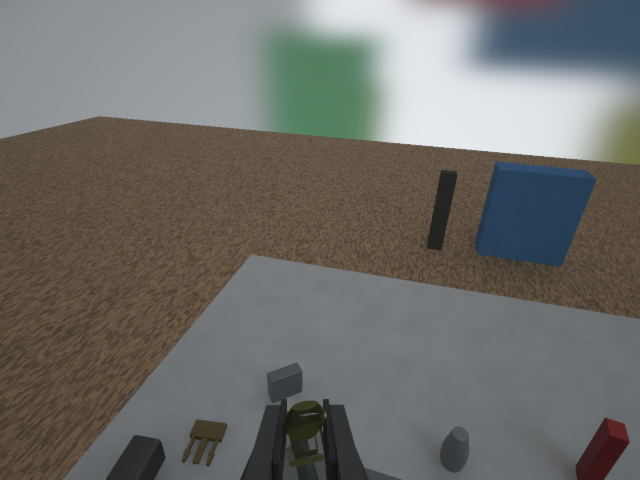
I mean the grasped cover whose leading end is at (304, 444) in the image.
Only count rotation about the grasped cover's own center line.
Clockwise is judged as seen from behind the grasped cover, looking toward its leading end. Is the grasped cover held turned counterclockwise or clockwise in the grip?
counterclockwise
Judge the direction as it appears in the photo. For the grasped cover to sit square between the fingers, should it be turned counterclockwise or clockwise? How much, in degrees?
clockwise, 10 degrees
